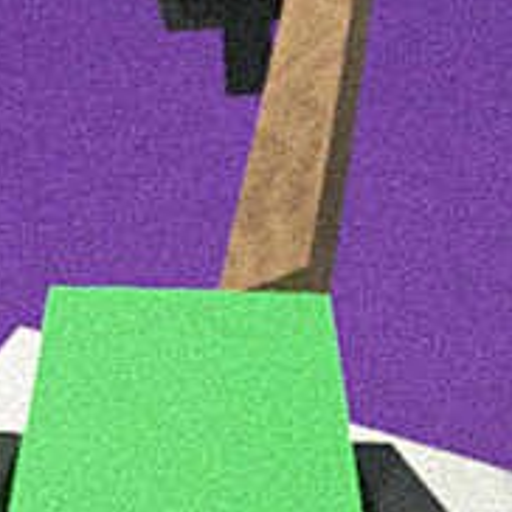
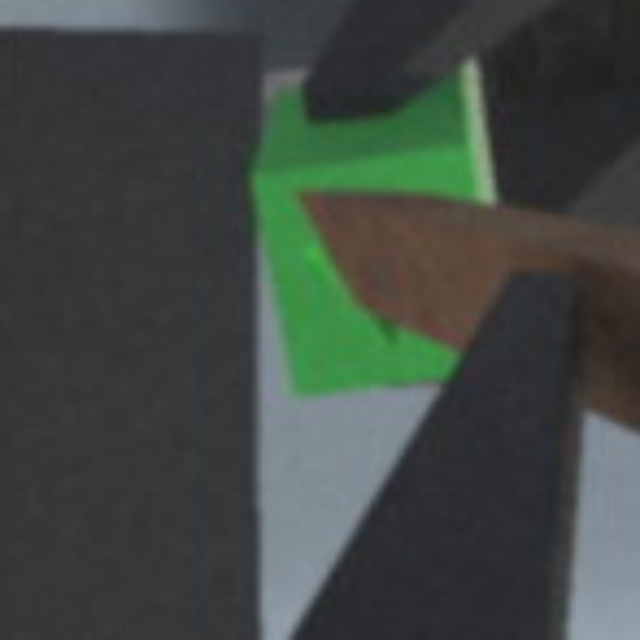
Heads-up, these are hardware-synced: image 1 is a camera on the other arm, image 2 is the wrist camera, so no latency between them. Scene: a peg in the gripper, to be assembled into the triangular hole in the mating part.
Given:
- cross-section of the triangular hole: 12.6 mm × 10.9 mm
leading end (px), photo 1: (282, 303)
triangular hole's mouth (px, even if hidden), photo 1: (186, 388)
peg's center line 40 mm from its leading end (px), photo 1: (329, 45)
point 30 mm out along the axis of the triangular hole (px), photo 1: (189, 215)
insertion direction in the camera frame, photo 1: [-0.01, 0.66, -0.75]
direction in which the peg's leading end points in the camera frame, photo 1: [-0.20, 0.85, -0.49]
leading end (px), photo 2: (356, 228)
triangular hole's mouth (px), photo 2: (379, 275)
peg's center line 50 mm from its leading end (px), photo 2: (571, 290)
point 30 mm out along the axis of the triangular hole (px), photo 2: (372, 400)
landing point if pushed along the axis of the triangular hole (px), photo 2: (361, 183)
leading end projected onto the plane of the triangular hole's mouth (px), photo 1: (290, 392)

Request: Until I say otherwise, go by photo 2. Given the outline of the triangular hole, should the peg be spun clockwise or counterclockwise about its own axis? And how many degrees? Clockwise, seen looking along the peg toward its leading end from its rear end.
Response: counterclockwise, 12°

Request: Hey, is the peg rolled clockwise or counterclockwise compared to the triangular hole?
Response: clockwise

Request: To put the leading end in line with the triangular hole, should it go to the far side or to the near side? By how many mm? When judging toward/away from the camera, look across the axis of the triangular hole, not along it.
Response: far side, 9.0 mm

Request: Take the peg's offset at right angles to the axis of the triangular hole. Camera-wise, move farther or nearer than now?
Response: Farther

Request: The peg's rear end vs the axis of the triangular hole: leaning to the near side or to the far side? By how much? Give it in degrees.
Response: near side, 15°

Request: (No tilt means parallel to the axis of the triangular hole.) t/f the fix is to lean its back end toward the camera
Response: false

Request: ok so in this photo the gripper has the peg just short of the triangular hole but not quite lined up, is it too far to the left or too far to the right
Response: too far to the left

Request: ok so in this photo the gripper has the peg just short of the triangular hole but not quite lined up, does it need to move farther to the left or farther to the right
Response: farther to the right

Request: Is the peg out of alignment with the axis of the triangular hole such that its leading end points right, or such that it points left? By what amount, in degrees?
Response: left, 16°

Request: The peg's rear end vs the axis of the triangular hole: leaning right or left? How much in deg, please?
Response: right, 16°

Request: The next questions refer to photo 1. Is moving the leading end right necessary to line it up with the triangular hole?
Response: no

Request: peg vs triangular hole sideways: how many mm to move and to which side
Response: 9.3 mm, left

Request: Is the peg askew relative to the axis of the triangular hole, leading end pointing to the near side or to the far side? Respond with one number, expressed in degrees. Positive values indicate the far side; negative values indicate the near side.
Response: 18

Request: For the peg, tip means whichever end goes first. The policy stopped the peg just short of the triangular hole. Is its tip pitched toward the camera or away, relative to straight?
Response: Its tip is pitched away from the camera.
